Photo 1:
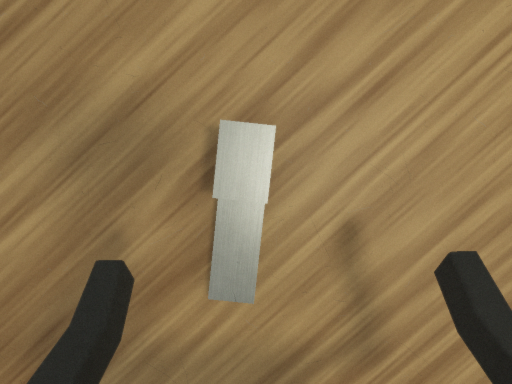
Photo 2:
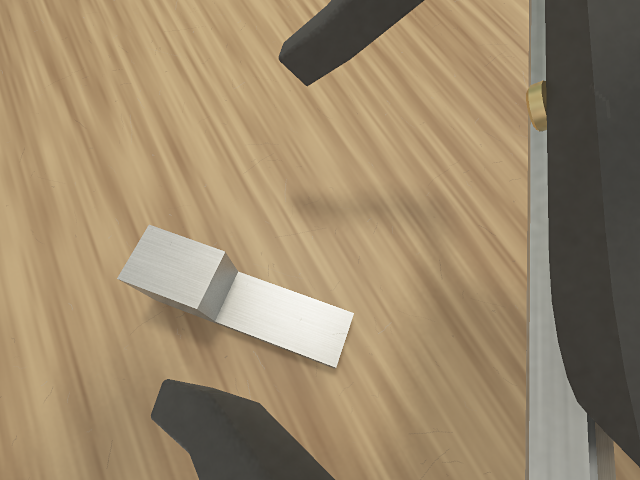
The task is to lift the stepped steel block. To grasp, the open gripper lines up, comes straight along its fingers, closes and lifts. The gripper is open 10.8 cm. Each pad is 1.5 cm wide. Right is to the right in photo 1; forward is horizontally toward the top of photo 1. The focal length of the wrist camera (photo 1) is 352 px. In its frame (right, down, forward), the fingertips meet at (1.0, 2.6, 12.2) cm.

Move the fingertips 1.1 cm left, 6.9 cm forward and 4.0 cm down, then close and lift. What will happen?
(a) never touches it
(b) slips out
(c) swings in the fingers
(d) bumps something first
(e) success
a

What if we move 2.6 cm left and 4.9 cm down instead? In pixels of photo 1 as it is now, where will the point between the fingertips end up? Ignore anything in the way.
(222, 238)

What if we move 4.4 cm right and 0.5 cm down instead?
(406, 262)

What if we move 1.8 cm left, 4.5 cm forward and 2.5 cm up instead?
(226, 128)

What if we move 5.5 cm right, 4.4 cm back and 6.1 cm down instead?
(378, 315)
